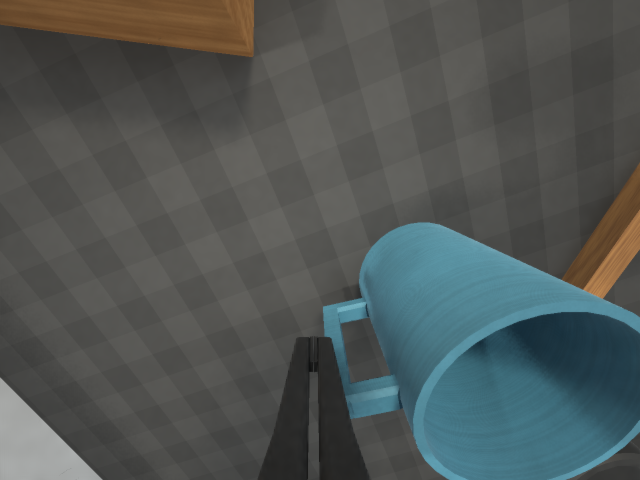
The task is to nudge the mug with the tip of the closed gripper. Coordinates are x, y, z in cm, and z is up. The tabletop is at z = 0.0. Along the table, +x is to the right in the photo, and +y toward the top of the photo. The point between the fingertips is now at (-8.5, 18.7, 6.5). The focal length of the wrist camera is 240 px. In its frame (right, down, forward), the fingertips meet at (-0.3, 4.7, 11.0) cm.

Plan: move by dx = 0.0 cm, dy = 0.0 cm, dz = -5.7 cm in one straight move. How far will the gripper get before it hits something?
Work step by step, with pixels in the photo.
Path of the gripper's tip: (313, 341) to (313, 283)
Height above the table: 6.5 cm to 0.8 cm
After 5.0 cm, a finger hits the mug at (349, 395).
Answer: About 5.0 cm

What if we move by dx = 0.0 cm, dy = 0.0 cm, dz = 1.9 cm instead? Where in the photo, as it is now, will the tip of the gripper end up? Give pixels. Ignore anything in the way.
(313, 374)

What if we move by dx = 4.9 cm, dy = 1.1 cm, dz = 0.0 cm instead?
(421, 319)
